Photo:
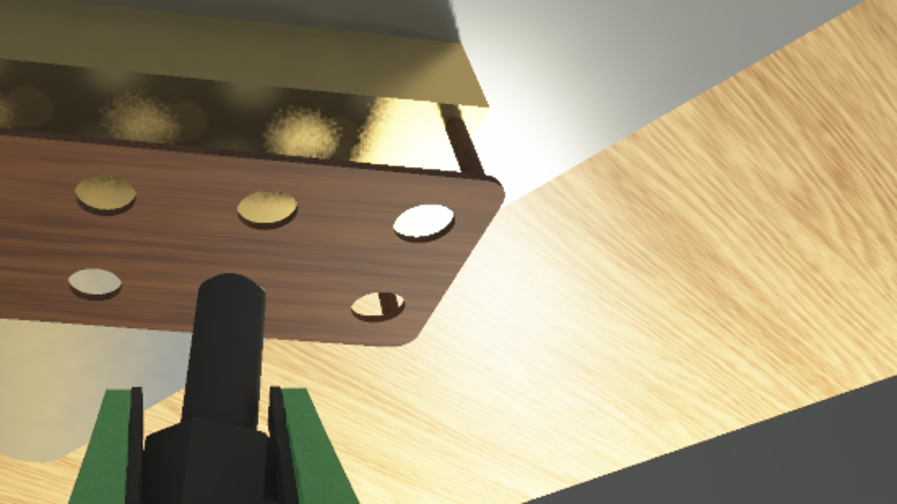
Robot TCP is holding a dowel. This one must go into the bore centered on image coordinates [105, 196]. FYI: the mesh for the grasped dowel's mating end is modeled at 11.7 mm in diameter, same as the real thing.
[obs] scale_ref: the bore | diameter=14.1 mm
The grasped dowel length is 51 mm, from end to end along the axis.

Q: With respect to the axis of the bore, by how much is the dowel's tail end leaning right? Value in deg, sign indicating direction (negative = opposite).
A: -8.2
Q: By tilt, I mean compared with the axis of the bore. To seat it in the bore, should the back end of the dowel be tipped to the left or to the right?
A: right
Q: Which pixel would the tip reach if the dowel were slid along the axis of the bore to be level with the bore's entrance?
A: (221, 132)
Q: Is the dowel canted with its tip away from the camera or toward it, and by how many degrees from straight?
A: Tip toward the camera, 1.8°
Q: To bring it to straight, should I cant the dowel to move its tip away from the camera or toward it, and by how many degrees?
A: Tip away from the camera, 1.8°
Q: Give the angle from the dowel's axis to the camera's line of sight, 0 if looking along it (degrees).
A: 56.4°
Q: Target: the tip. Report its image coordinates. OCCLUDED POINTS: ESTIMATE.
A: (232, 286)
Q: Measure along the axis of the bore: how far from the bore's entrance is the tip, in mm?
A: 38.6 mm
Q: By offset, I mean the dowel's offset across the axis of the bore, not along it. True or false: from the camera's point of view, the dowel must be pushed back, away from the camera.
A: True
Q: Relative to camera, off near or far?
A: Near
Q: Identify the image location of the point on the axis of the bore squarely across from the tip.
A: (93, 348)
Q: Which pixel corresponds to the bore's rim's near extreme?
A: (103, 175)
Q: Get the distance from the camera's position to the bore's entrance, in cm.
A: 18.1 cm
